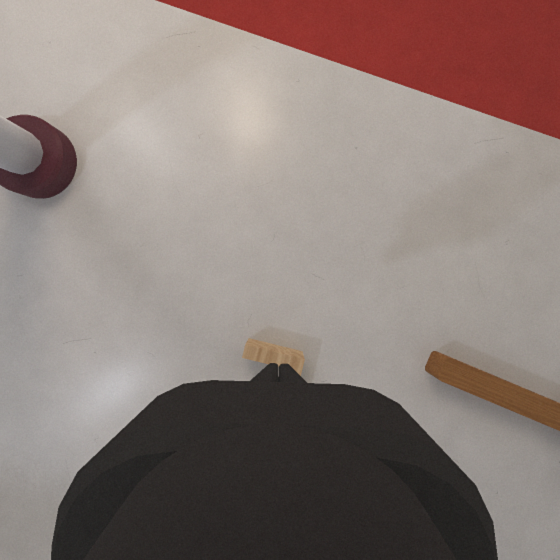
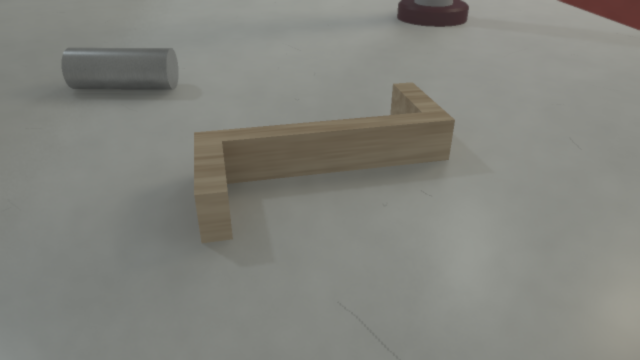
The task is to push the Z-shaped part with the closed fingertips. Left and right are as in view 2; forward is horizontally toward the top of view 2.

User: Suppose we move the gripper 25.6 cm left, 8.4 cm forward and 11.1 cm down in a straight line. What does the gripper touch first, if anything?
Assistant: The steel rod
